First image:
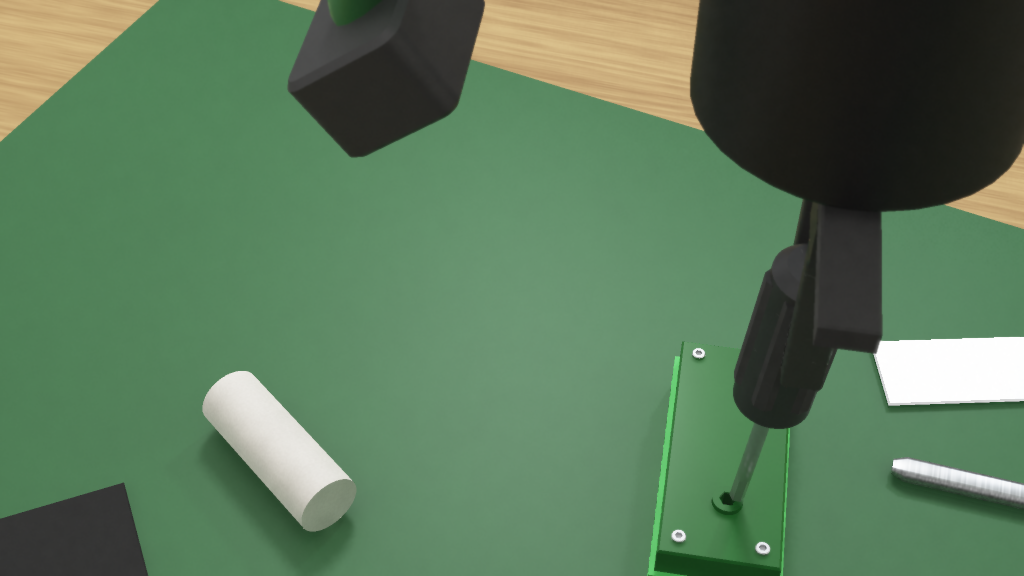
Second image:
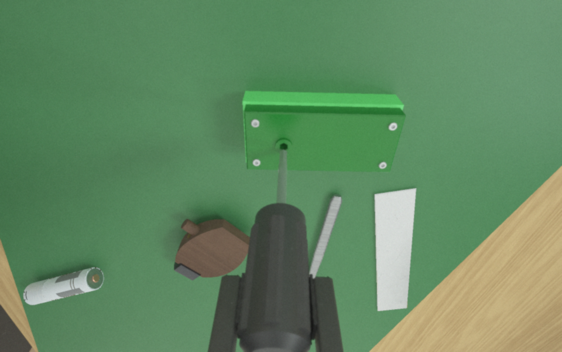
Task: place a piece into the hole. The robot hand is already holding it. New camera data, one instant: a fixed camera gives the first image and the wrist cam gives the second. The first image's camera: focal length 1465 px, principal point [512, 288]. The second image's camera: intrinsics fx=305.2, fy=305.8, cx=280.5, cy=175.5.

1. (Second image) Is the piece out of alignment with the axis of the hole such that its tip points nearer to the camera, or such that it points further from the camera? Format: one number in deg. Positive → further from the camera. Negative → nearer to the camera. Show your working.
Tip at [283, 152]
50 mm back along its center line: [280, 228]
If it were straight, that would be at [283, 221]
The difference has a component of 7.2 px further from the camera
At about 1.84 px/mm, that's 7.2 / 1.84 = 3.9 mm
Its tail end leans asin(3.9 / 50) = 4° that way, so its tip points nearer to the camera
So: -4
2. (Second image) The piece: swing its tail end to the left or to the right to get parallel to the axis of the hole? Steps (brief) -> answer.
Tip at [283, 152]
50 mm back along its center line: [280, 228]
If it were straight, that would be at [283, 221]
The difference has a component of 3.6 px to the left
At about 2.58 px/mm, that's 3.6 / 2.58 = 1.4 mm
Its tail end leans asin(1.4 / 50) = 2° that way, so its tip points to the right
So: right
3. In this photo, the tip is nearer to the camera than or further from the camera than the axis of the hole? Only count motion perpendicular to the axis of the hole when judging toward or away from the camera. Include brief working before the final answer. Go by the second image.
The second image: tip at [283, 152], hole at [283, 147]
The first image: tip at [736, 496], hole at [727, 498]
Let g be the gap along the axis, d the offset away from the second image's camera, and s the offset to the right in the second image
s ≈ -0.2 mm
In the second image it looks 2.8 mm out along the axis: 0.51 g + 0.86 d = 2.8
In the first image it looks 2.3 mm across the axis (right is positive): 0.99 d - 0.12 s = 2.3
Solving: g = 1.6 mm, d = 2.3 mm
So: further
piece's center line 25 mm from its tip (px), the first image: [755, 444]
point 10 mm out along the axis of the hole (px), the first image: [732, 477]
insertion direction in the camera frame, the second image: [0.01, -0.59, 0.81]
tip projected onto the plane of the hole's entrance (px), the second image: [283, 150]
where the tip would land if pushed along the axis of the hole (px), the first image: [735, 499]
